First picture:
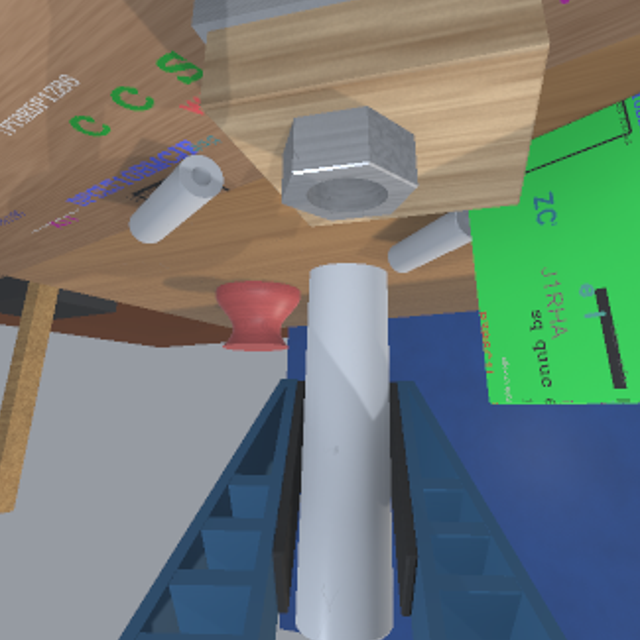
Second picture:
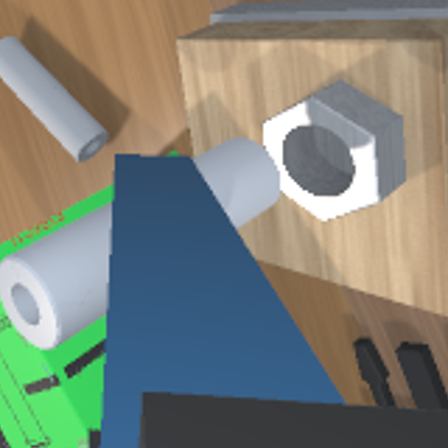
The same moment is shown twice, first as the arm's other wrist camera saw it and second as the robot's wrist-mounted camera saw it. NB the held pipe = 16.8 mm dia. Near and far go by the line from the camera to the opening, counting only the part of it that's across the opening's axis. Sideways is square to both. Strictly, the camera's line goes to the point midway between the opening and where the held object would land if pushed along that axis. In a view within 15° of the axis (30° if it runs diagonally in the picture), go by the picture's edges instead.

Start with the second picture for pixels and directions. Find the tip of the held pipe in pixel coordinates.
(247, 173)
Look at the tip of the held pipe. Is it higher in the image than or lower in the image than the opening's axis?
higher
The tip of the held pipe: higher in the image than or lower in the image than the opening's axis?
higher
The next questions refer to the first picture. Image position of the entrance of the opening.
(347, 196)
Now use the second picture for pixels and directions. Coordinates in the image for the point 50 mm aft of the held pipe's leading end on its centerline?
(80, 272)
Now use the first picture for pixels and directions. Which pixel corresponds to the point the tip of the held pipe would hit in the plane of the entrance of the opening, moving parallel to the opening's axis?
(347, 209)
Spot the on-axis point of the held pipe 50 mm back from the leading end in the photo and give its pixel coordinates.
(345, 540)
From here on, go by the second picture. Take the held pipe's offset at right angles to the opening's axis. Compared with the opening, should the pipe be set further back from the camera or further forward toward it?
Further forward
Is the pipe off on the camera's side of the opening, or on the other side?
the other side
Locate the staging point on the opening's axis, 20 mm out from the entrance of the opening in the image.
(264, 196)
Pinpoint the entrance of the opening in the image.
(316, 161)
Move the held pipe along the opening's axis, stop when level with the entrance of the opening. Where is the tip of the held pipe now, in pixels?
(286, 149)
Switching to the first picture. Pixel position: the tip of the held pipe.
(348, 274)
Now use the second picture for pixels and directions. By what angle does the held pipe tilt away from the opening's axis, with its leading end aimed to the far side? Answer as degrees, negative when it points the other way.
1
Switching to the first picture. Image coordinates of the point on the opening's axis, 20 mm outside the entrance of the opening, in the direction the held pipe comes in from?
(348, 287)
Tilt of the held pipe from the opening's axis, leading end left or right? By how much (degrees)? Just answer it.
right, 1°
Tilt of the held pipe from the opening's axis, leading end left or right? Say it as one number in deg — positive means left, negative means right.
-1
